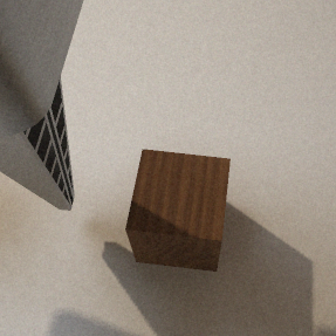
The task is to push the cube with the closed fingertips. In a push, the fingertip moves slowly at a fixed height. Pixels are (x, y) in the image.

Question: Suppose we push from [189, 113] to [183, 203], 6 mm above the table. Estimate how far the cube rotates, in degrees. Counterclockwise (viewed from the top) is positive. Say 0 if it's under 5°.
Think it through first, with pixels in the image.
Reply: In the image, it goes mostly down.
The center of mass is at [181, 212]. Projected to the push's height, it's at [181, 225].
The push's line passes through the center of mass.
Pushing down, through the center of mass, slides it with almost no turn.
Answer: 0
